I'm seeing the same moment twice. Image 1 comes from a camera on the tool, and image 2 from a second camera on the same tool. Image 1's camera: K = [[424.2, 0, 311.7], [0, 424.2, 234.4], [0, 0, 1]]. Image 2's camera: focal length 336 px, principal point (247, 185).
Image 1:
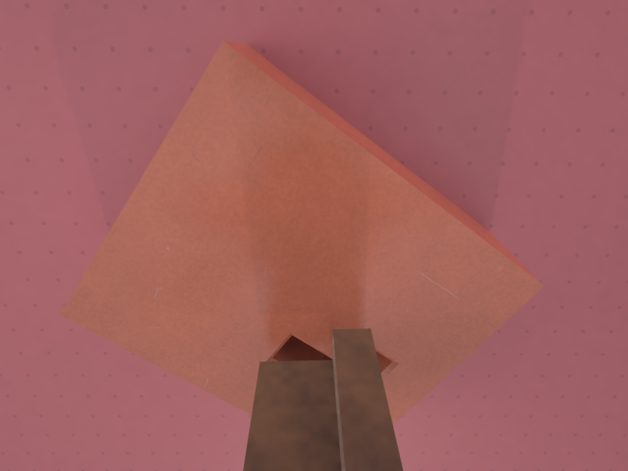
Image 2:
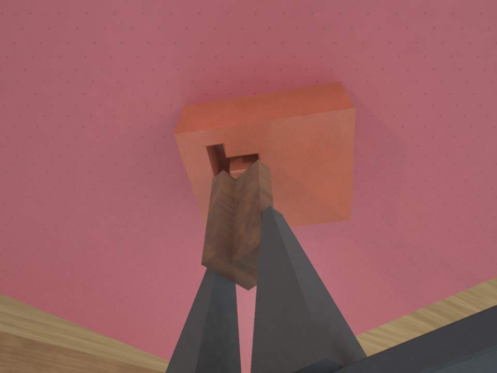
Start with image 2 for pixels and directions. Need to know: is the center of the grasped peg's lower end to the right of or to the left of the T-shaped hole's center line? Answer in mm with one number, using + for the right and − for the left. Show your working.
Leading end at (246, 178), T-shaped hole at (235, 164)
Gap along the axis ≈ 7.5 mm
Pushed straight in, it lands at (246, 169)
Its miss has a component of 12.0 px to the right
Scale that way ≈ 2.02 px/mm
Offset = 12.0 / 2.02 = 5.9 mm
Final answer: 5.9
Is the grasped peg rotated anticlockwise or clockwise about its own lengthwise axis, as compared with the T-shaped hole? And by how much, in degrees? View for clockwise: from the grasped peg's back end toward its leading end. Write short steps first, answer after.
Across its leading end, its midline runs from (228, 164) to (264, 191)
Matched to the T-shaped hole, that would run from (242, 158) to (250, 197)
So it's rolled about 38° anticlockwise
Final answer: Anticlockwise, 38°
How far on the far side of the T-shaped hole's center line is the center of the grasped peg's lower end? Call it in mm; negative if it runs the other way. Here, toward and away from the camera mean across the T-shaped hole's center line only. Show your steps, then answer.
Image 2: leading end at (246, 178), T-shaped hole at (235, 164)
Image 1: leading end at (315, 374), T-shaped hole at (322, 373)
Let g be the gap along the axis, d the offset away from image 2's camera, and s the offset to the right in image 2
s ≈ 6.0 mm
In image 2 it looks 6.4 mm out along the axis: 0.57 g + 0.82 d - 0.03 s = 6.4
In image 1 it looks 0.2 mm out along the axis: 0.66 g - 0.48 d - 0.58 s = 0.2
Solving: g = 7.6 mm, d = 2.8 mm
Final answer: 2.8
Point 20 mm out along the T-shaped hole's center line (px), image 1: (326, 443)
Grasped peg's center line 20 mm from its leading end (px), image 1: (316, 454)
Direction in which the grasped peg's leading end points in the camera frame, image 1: [-0.01, -0.39, 0.92]
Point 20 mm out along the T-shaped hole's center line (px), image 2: (233, 190)
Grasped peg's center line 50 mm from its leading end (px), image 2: (246, 261)
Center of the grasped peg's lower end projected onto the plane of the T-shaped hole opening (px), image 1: (314, 352)
